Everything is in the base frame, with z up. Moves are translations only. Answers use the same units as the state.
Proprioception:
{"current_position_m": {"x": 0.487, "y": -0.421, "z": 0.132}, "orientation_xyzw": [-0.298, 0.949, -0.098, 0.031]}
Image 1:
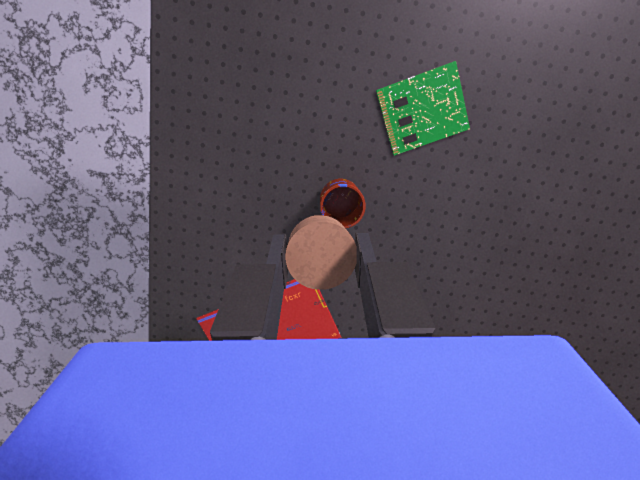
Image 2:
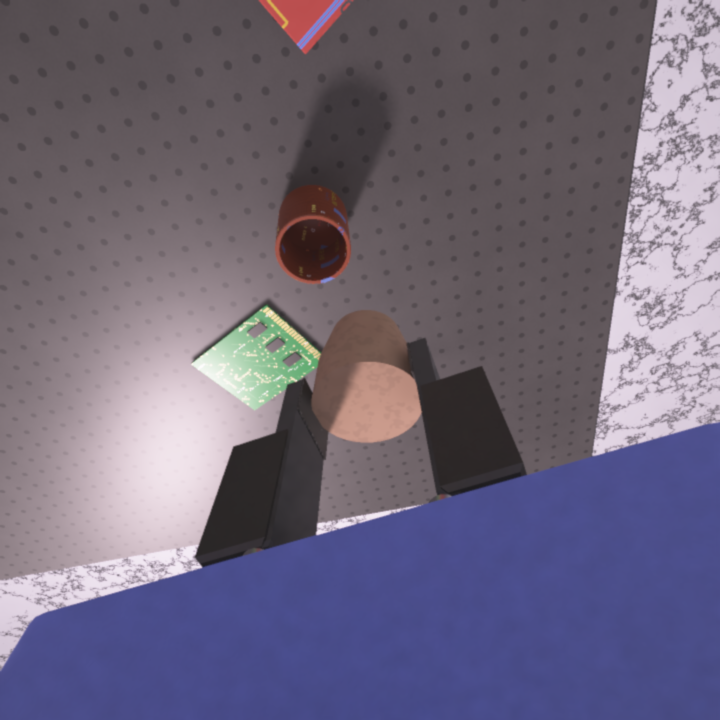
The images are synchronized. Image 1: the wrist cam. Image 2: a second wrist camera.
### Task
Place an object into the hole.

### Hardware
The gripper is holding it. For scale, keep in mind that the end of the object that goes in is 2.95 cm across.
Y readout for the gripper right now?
-0.421
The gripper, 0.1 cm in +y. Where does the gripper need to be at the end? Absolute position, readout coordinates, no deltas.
{"x": 0.487, "y": -0.420, "z": 0.132}
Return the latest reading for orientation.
[-0.298, 0.949, -0.098, 0.031]
